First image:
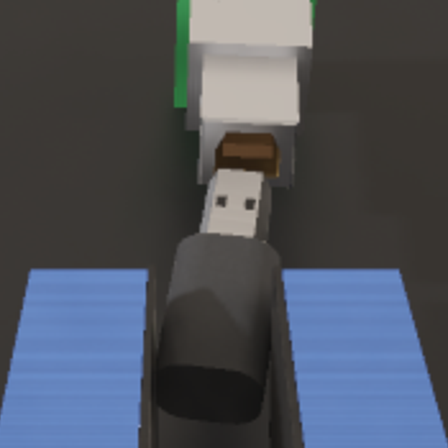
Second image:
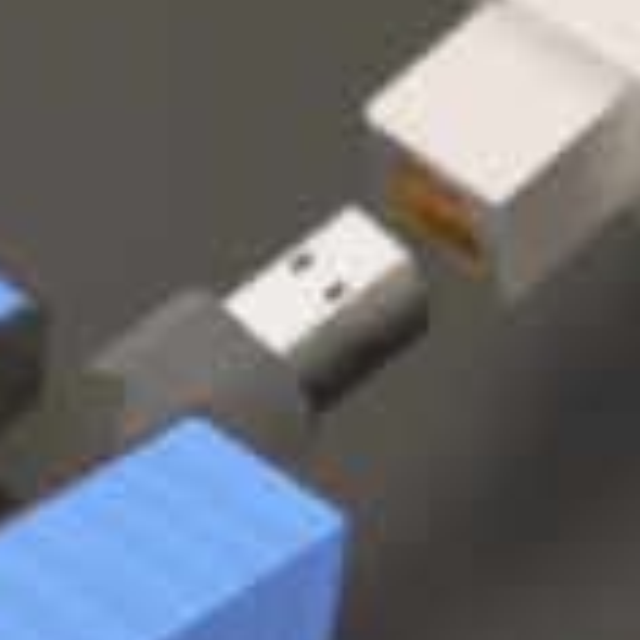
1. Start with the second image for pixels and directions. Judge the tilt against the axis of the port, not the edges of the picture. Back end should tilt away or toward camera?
toward

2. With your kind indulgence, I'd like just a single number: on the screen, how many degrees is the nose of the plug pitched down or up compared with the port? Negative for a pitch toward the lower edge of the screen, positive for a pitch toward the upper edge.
-4°

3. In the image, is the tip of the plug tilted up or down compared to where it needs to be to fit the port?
down

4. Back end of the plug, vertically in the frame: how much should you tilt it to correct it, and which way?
4°, down

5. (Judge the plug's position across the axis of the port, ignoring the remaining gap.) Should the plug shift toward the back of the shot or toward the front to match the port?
Toward the front

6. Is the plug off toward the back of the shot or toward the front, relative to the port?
Toward the back
